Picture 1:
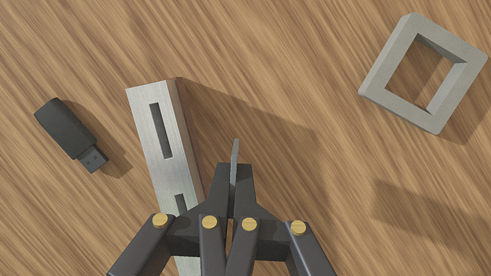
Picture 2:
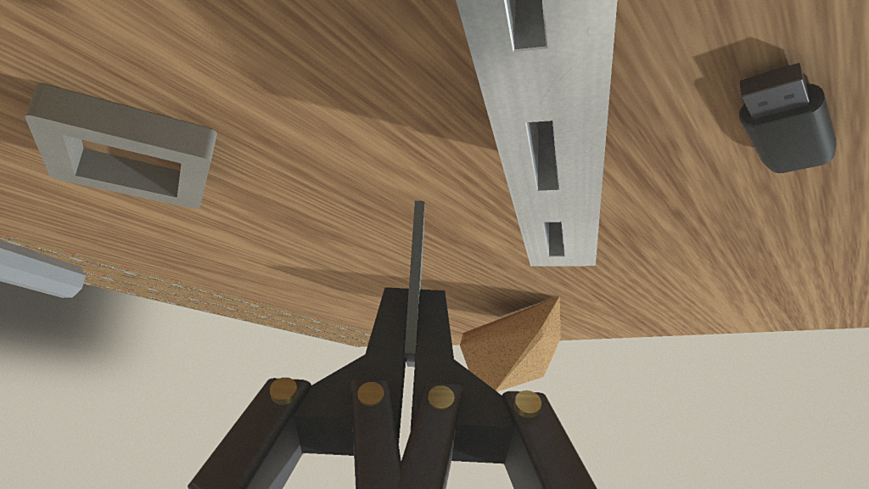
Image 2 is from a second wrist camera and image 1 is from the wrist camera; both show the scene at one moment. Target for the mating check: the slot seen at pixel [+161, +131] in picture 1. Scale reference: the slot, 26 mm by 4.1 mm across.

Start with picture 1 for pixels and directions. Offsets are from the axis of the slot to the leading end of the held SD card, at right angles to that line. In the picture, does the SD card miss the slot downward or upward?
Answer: It misses downward in the picture.
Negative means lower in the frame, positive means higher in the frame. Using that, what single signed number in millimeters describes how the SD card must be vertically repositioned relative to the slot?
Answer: +15 mm
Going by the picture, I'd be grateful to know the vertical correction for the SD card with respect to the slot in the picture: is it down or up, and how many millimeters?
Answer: Up, 15 mm
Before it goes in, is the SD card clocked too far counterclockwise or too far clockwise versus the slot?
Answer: clockwise
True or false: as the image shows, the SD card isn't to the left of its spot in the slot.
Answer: True
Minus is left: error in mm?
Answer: 34 mm
